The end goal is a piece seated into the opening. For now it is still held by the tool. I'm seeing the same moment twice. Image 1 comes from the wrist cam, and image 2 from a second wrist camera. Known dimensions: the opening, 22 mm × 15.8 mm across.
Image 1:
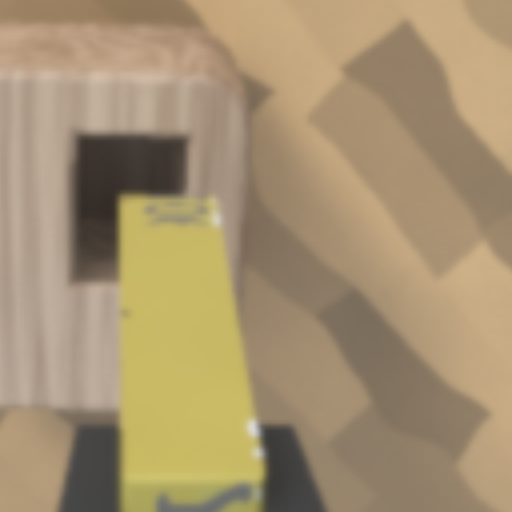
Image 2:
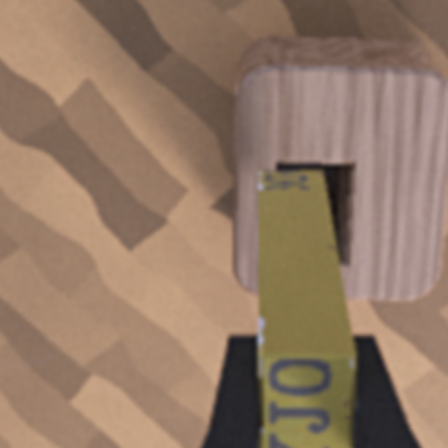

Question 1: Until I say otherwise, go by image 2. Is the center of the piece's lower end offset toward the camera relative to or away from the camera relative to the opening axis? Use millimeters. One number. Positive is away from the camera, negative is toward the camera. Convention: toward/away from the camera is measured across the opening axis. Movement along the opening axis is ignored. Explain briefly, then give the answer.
Image 2: tip at [289, 215], opening at [311, 214]
Image 1: tip at [167, 262], opening at [130, 212]
Let g be the gap along the axis, d the offset away from image 2's camera, and s the offset to the right in image 2
s ≈ -4.5 mm
In image 2 it looks -0.4 mm out along the axis: 0.31 g + 0.95 d + 0.03 s = -0.4
In image 1 it looks 6.9 mm out along the axis: 0.29 g - 0.95 d + 0.09 s = 6.9
Solving: g = 11.7 mm, d = -4.1 mm
Answer: -4.1
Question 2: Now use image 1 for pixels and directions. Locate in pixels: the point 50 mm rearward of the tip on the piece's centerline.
[178, 405]
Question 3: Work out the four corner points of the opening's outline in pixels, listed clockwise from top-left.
[75, 135], [189, 138], [183, 287], [72, 284]
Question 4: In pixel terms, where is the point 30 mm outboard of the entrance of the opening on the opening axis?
[131, 282]
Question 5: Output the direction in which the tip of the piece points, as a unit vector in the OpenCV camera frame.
[0.00, -0.40, 0.91]
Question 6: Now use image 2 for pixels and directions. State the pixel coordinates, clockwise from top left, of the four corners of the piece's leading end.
[260, 172], [319, 172], [317, 256], [260, 256]
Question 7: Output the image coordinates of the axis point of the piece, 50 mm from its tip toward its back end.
[297, 309]
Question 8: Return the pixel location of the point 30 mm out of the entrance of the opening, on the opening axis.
[318, 263]
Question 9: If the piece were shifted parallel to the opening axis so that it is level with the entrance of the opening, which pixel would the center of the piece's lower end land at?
[288, 198]
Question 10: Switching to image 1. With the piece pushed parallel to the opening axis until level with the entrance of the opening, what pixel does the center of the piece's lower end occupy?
[164, 237]
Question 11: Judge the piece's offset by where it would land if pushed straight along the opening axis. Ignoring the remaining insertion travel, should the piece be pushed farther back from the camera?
No.
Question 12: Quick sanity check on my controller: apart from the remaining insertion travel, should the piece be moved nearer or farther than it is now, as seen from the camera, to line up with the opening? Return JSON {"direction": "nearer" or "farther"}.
{"direction": "nearer"}
